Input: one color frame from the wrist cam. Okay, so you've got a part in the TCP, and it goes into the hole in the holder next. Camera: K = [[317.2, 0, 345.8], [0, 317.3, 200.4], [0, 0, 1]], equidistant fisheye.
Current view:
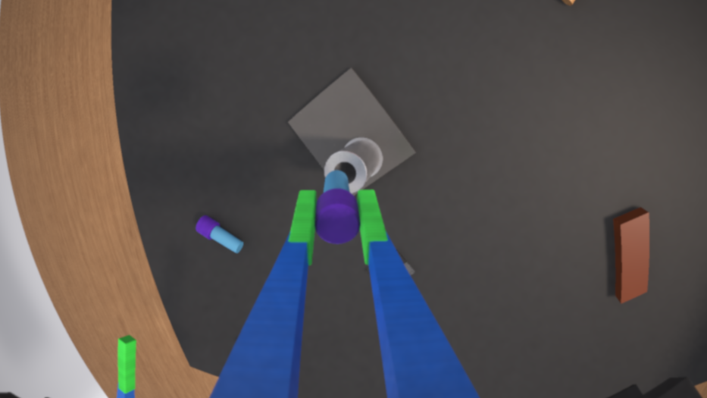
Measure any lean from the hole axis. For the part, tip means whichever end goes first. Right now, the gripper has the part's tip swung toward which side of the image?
Left
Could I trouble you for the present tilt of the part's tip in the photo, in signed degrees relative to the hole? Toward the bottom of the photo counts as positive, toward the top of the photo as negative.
-7°
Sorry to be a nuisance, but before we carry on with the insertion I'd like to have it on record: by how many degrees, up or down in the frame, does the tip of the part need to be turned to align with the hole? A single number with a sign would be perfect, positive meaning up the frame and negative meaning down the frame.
-7°
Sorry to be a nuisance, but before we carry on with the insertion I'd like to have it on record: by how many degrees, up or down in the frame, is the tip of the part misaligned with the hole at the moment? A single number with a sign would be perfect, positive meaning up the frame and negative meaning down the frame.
+7°
